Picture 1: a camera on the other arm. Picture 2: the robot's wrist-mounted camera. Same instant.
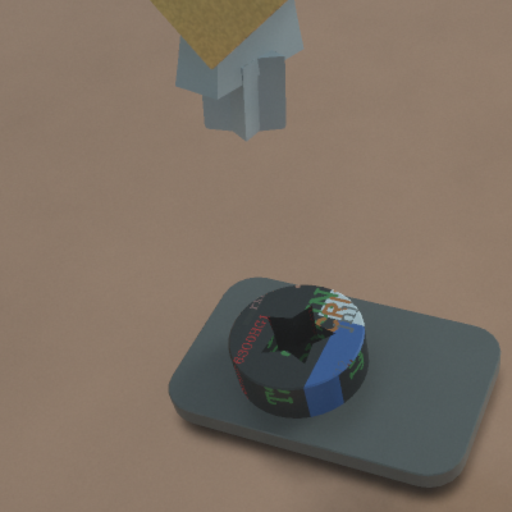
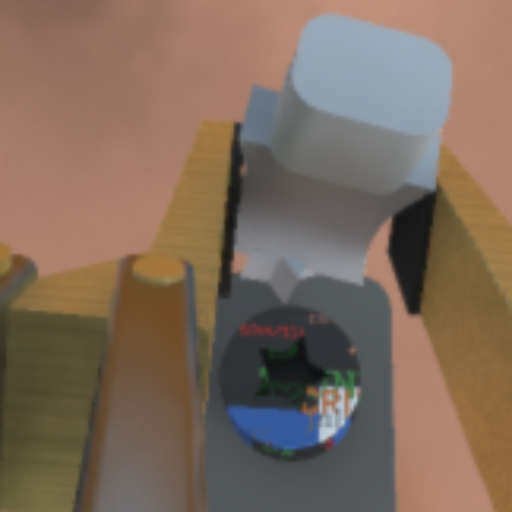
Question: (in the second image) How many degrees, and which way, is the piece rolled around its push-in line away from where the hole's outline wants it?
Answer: 8° clockwise.
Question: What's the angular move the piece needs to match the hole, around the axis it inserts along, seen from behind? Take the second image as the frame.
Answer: 8 degrees counterclockwise
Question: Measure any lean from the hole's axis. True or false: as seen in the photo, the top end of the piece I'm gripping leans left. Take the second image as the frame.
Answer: False
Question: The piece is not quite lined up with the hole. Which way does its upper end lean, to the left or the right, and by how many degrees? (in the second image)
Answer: To the right, 12°
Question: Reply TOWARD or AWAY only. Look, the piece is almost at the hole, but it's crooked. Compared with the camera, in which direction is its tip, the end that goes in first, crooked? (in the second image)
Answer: AWAY
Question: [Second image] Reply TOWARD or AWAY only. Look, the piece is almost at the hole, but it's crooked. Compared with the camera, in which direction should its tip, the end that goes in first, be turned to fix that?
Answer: TOWARD
